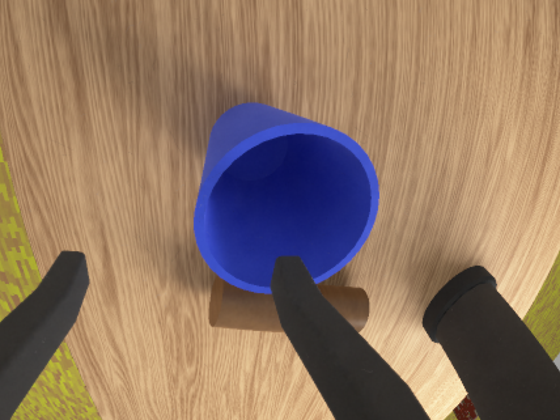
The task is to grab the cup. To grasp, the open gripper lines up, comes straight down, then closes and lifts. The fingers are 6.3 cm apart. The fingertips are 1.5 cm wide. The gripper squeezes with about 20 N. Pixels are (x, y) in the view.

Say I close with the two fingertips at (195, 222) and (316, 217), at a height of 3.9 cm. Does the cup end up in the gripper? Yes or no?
No
